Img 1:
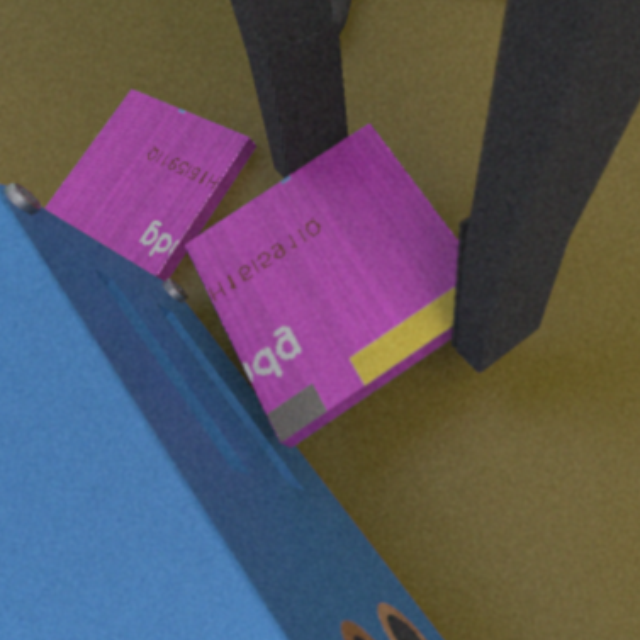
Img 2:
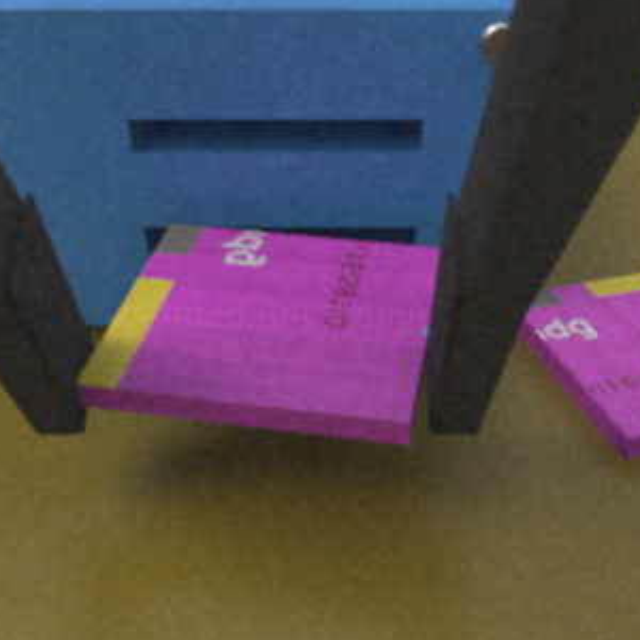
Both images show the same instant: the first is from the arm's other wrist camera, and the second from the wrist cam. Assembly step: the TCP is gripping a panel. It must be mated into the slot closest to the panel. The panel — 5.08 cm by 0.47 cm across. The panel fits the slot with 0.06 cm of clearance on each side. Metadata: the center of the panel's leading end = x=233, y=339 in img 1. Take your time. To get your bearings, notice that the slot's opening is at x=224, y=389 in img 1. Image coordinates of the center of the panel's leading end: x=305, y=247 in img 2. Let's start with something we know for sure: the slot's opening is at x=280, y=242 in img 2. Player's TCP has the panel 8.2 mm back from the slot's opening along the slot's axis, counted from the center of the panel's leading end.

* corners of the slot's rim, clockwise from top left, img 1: x=155, y=302, x=171, y=311, x=303, y=489, x=289, y=485
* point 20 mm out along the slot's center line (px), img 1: x=297, y=319
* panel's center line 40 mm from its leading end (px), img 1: x=398, y=228
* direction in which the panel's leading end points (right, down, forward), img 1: [-0.83, 0.56, -0.05]
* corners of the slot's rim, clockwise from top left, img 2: x=143, y=227, x=417, y=227, x=415, y=256, x=147, y=256
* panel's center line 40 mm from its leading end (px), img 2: x=253, y=381
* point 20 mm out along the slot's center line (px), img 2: x=275, y=295
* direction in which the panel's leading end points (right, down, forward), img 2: [0.18, -0.71, 0.68]
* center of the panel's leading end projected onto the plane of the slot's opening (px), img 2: x=306, y=226
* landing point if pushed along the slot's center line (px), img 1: x=203, y=368
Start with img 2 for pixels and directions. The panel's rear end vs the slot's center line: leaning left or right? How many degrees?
left, 10°
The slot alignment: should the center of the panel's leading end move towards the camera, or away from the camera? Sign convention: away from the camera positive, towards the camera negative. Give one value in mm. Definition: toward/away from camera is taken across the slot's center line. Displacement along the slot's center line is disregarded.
3.7
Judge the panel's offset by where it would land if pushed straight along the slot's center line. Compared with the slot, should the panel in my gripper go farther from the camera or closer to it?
It should go farther from the camera.
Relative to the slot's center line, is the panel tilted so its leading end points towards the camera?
yes
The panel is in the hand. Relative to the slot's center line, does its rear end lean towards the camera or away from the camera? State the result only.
away
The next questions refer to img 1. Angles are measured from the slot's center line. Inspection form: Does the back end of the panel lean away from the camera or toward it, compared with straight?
The back end leans 3° toward the camera.
